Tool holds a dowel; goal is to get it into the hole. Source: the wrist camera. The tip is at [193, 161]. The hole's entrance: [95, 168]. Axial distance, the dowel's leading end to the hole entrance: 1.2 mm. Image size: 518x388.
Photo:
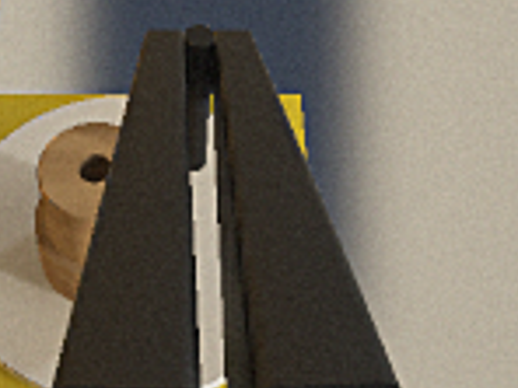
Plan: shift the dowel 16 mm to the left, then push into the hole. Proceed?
Yes. It's already straight, so go ahead.

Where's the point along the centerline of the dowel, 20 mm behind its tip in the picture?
[196, 89]

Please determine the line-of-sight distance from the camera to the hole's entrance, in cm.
18.0 cm

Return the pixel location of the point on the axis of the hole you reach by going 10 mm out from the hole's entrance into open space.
[92, 134]

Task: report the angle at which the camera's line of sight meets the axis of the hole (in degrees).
33°

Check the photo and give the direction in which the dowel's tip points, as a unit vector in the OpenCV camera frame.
[0.00, 0.62, 0.78]

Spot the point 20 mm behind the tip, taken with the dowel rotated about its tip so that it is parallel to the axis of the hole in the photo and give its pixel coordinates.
[196, 89]

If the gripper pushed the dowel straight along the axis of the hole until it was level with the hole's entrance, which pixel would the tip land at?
[193, 165]

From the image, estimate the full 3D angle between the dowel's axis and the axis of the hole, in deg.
0°
